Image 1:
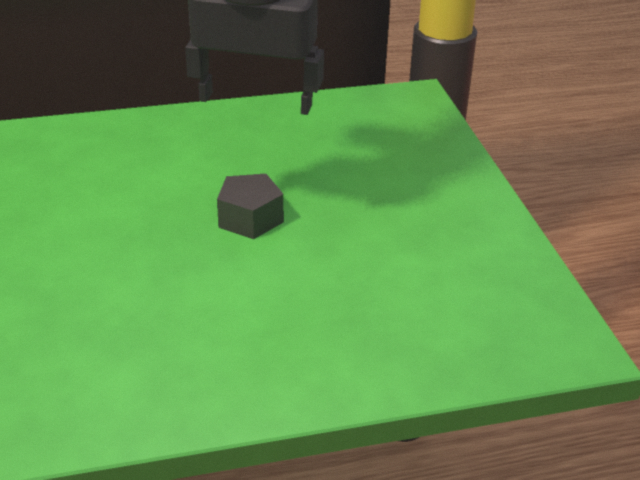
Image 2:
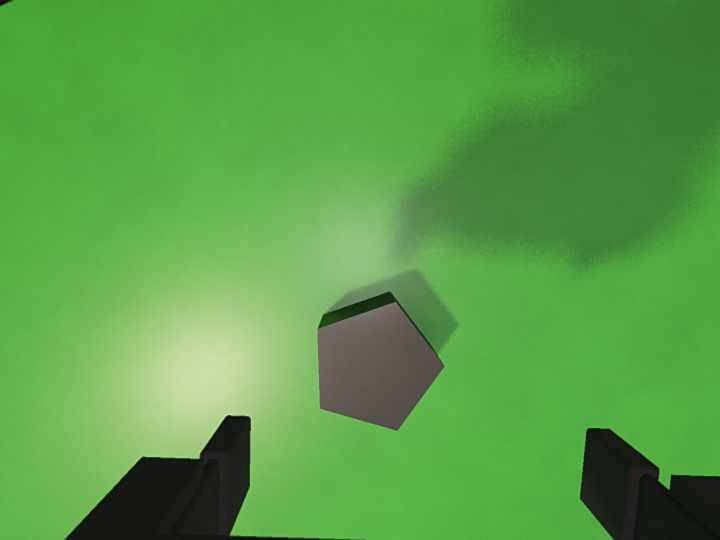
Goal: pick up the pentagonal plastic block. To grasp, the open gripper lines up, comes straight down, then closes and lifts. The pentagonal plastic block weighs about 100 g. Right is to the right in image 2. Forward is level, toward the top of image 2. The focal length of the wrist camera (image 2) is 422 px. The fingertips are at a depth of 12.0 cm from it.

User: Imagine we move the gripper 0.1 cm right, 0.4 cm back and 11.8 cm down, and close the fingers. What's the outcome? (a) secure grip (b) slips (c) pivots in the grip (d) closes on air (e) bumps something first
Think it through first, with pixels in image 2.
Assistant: Open fingertips: [306, 347] and [473, 353]
Their height above the table: 1.8 cm
Way in: clear.
The fingers overlap it by 1.9 cm from their tips.
Width at the pads: 6.5 cm
Once gripped, the pads press on it head-on.
Weight: about 100 g
Center of mass: [373, 357], 0.4 cm horizontally from the middle of where it's gripped
The pads can hold that.
Answer: a

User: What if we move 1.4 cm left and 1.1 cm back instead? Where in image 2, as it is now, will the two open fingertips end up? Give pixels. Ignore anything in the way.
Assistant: [201, 490] and [530, 501]

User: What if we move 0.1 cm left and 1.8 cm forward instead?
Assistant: [246, 392] and [582, 404]

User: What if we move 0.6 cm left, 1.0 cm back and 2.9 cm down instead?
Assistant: [254, 436] and [520, 445]

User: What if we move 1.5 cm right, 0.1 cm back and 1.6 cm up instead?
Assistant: [296, 489] and [677, 502]
